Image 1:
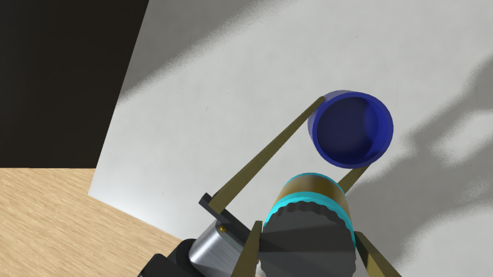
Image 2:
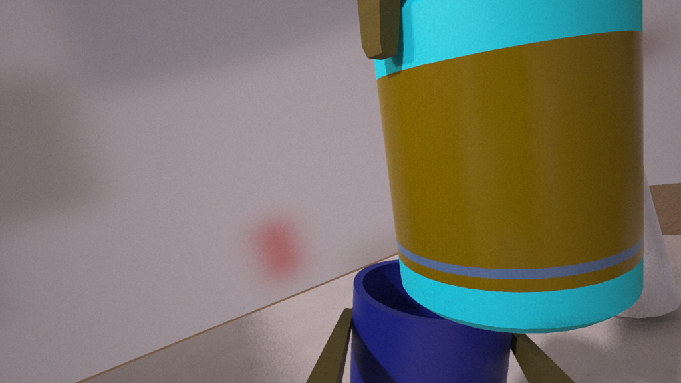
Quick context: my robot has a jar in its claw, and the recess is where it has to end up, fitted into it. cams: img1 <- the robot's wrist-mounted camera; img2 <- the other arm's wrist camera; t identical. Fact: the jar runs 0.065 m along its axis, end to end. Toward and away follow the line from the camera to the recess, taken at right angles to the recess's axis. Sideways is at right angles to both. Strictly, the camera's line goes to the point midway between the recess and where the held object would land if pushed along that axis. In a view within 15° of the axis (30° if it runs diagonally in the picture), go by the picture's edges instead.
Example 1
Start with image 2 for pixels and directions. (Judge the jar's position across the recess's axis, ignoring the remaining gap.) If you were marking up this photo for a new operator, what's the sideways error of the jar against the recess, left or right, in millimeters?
Right, 18.5 mm
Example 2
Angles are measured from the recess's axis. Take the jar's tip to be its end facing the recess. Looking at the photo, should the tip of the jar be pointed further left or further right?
It should be pointed further left.
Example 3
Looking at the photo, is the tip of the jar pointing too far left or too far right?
It's pointing too far right.
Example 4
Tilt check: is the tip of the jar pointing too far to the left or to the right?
right
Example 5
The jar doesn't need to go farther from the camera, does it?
Yes, it does.
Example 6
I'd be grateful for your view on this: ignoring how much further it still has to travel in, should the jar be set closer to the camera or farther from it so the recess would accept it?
farther
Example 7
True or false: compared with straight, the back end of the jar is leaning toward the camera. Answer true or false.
true
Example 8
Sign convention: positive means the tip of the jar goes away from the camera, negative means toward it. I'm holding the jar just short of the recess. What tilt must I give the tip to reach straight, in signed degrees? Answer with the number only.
-4
